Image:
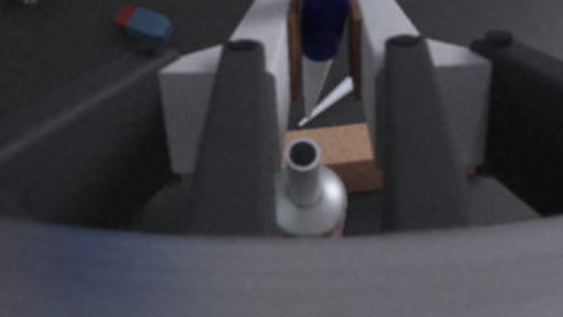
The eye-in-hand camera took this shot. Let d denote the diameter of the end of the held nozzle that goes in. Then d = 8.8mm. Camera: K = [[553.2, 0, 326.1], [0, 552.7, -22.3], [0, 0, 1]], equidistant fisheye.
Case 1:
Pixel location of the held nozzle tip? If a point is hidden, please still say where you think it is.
(308, 116)
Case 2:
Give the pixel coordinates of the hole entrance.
(302, 153)
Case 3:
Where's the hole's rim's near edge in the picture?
(303, 166)
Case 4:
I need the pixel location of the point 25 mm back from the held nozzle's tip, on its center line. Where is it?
(313, 81)
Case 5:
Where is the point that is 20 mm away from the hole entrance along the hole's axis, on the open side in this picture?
(301, 132)
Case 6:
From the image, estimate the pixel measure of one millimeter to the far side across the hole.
2.4
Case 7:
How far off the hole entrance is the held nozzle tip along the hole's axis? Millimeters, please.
31.7 mm
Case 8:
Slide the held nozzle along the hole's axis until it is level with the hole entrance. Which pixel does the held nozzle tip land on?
(309, 152)
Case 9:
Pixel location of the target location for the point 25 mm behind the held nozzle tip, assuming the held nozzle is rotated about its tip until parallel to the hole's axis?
(307, 79)
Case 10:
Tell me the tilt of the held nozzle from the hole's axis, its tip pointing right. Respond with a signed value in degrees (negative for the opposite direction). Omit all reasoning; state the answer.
-4
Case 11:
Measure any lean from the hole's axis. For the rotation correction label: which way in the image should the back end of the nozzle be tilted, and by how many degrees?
Left, 4°
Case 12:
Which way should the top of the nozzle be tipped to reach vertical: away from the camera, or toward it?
away
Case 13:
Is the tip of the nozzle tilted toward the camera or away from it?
away
